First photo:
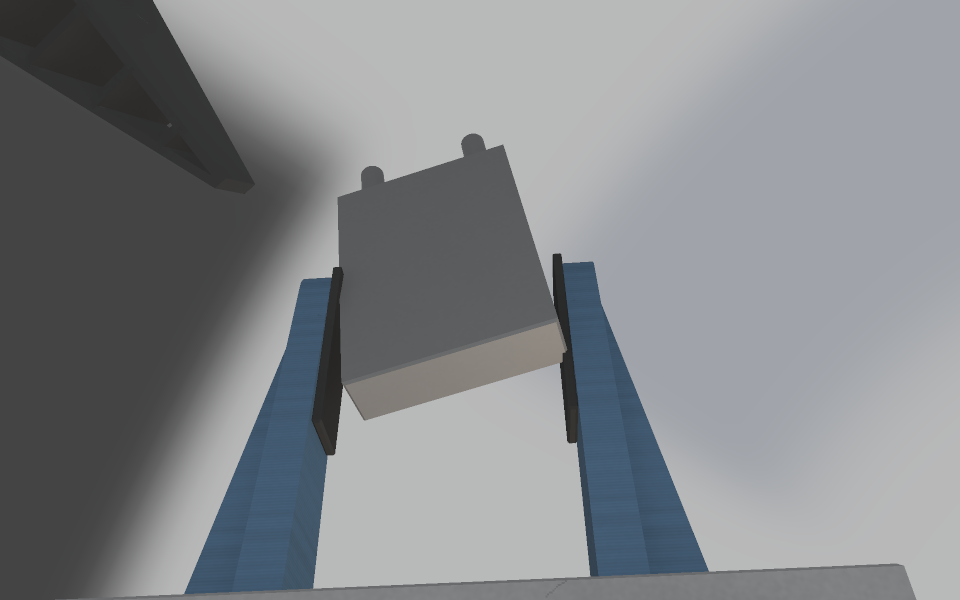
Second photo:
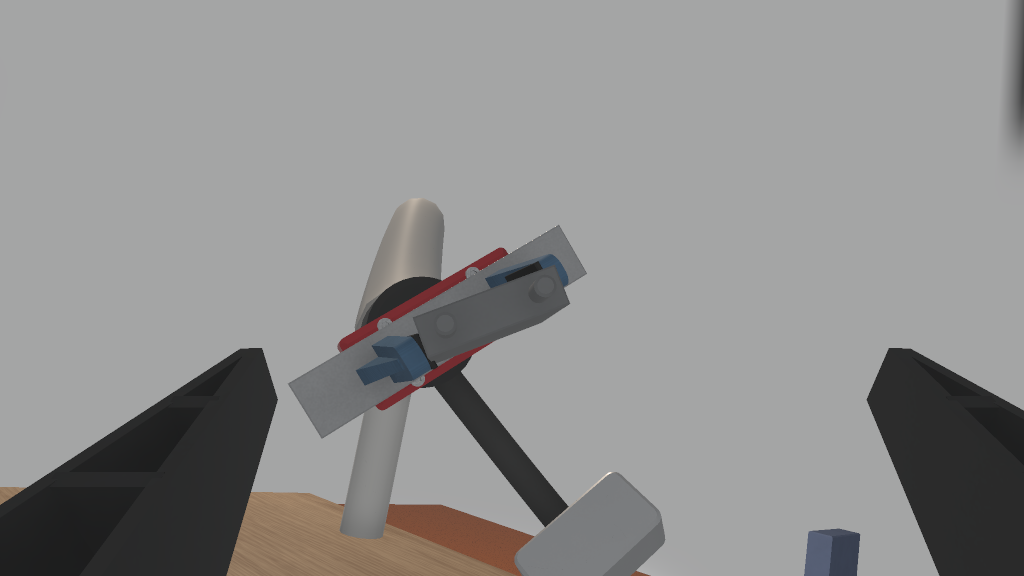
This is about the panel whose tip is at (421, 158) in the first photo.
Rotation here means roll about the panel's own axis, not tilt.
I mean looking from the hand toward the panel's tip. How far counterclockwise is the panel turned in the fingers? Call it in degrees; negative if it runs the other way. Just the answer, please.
11

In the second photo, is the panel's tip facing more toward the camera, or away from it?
toward
